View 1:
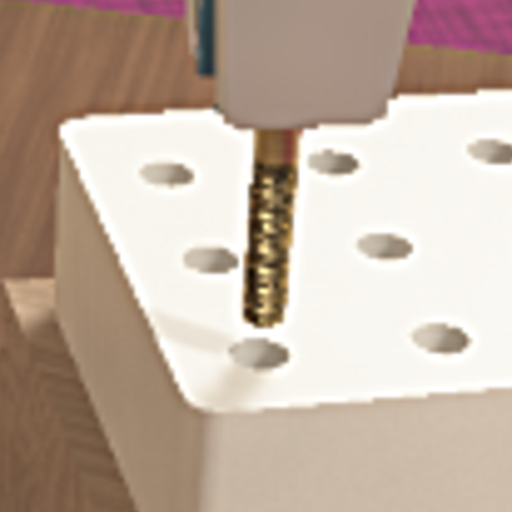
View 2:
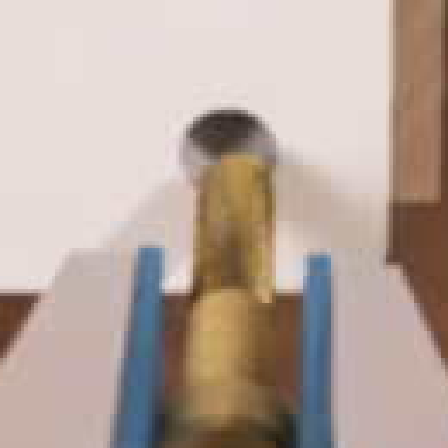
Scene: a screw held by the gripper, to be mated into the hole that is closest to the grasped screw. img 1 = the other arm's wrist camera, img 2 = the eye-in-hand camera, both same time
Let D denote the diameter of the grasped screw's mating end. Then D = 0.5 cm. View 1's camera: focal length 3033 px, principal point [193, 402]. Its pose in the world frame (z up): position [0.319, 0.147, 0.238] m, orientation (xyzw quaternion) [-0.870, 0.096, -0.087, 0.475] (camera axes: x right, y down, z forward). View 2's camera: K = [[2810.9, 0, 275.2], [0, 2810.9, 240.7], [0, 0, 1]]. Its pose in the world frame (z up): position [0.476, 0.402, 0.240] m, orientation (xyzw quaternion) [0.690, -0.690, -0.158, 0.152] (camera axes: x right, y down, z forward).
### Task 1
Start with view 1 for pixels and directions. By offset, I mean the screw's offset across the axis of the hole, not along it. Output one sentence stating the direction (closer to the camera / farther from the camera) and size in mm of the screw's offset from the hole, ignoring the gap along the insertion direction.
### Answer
The screw is 1 mm closer to the camera.
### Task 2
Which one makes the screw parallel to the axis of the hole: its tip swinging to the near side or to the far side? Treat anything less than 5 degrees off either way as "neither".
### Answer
neither
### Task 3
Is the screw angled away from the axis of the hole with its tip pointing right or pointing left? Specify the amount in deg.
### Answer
0 degrees
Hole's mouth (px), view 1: [259, 353]
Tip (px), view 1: [262, 316]
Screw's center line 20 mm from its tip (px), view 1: [276, 146]
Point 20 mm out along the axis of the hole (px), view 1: [273, 186]
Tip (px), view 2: [236, 187]
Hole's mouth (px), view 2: [228, 153]
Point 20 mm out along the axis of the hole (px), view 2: [220, 290]
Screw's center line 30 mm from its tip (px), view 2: [226, 418]
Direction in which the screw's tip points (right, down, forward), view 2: [0.01, -0.43, 0.90]
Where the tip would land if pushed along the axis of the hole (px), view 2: [238, 156]
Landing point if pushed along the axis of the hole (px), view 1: [259, 357]
